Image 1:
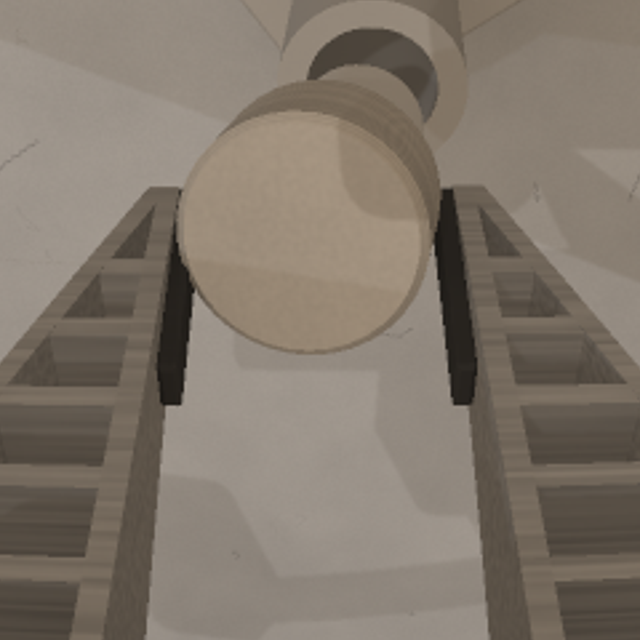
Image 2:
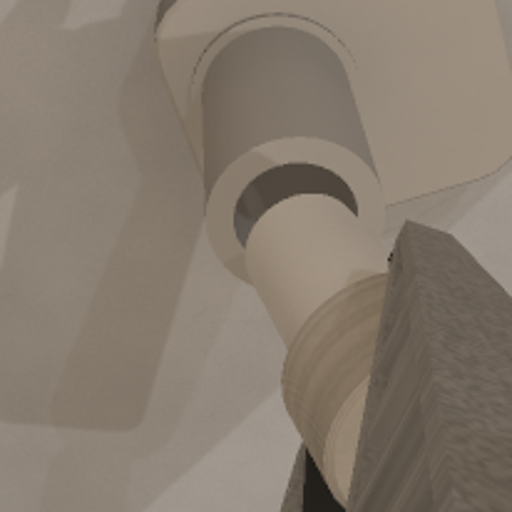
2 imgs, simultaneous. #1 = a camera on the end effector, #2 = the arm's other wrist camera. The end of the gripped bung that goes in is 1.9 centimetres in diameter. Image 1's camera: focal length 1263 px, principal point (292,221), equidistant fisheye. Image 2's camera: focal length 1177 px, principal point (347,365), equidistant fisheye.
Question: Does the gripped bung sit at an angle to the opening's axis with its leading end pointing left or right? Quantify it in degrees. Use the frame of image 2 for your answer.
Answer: Left, 13.9°

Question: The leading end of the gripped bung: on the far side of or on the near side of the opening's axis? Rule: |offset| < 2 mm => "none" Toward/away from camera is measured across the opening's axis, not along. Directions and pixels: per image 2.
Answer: none

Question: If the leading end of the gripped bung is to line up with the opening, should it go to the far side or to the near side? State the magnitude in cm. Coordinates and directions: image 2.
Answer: Far side, 0.2 cm

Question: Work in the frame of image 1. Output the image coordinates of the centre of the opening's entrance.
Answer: (372,88)

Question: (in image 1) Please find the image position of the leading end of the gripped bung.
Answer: (359,127)

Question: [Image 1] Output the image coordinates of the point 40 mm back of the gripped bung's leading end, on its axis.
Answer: (311,218)

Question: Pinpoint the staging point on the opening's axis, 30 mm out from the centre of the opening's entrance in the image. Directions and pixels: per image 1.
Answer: (368,191)

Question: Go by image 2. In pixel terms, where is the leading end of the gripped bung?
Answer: (302,248)

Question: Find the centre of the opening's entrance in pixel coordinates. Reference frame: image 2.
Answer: (296,218)

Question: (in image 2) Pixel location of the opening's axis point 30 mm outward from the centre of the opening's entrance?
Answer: (314,331)

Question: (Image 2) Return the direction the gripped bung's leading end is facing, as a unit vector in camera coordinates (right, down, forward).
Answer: [-0.35, -0.54, 0.76]

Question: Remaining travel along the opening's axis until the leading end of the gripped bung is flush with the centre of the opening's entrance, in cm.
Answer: 1.1 cm

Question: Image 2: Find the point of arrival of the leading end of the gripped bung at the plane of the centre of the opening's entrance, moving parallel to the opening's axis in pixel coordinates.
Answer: (296,209)

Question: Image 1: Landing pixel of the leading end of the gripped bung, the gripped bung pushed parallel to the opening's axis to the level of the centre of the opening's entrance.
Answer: (361,91)

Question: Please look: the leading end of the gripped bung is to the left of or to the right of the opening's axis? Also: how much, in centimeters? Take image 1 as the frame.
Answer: Left, 0.1 cm

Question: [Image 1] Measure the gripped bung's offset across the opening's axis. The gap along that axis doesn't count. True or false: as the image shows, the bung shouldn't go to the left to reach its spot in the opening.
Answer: True
